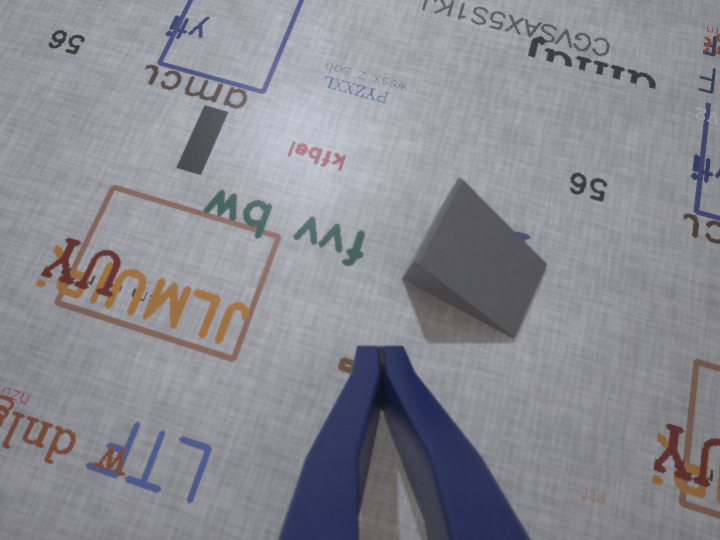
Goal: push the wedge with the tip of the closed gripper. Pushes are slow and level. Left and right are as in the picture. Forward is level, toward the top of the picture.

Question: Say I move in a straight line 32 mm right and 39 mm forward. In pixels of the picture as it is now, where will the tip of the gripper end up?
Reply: (447, 281)

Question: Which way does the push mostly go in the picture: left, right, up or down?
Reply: up

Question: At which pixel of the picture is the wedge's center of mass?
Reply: (465, 257)

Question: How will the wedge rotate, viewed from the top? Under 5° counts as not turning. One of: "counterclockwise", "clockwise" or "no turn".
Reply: no turn

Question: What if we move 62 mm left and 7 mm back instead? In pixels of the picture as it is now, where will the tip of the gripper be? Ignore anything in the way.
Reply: (236, 385)
